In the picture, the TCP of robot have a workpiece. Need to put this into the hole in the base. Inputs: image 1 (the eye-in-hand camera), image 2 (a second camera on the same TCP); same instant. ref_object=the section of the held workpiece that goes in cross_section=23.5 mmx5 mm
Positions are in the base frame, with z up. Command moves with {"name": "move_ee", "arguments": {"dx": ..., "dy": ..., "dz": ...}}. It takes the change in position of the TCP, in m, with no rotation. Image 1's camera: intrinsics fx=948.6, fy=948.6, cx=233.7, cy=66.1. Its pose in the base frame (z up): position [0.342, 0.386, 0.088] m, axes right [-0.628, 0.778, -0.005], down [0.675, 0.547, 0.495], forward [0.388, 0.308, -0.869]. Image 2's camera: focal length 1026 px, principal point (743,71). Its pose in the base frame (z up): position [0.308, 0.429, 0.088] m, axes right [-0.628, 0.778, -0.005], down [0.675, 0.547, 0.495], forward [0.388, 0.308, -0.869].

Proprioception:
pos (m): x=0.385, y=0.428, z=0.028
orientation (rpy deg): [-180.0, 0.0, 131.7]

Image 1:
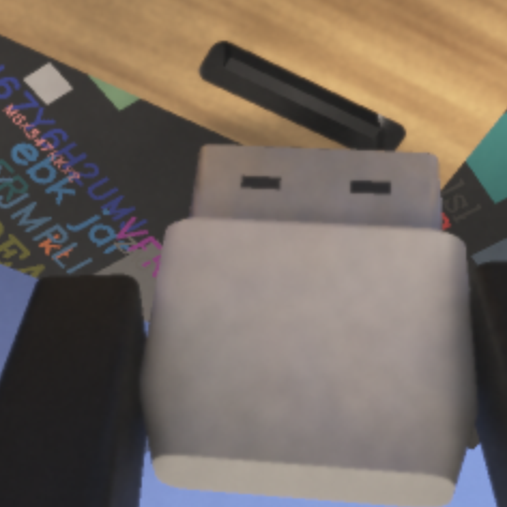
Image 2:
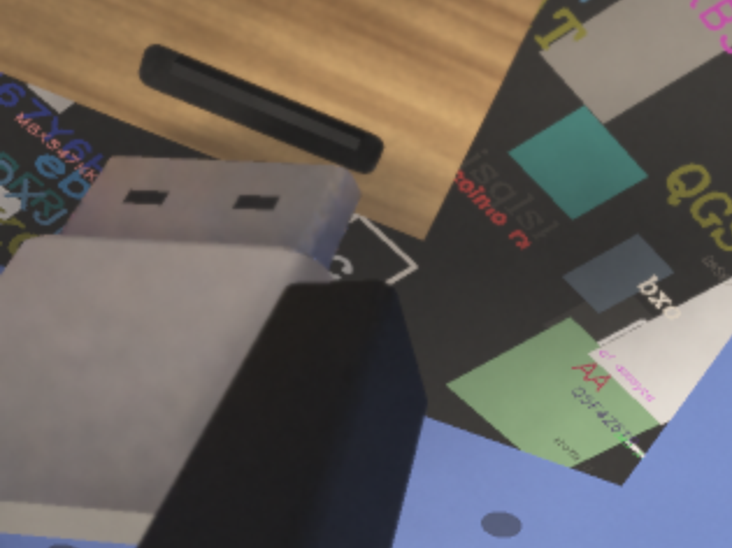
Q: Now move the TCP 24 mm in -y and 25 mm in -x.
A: {"name": "move_ee", "arguments": {"dx": -0.025, "dy": -0.024, "dz": 0.000}}

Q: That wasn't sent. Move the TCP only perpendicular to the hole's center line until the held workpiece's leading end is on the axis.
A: {"name": "move_ee", "arguments": {"dx": -0.001, "dy": -0.002, "dz": 0.000}}

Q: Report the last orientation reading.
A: [-180.0, 0.0, 131.7]
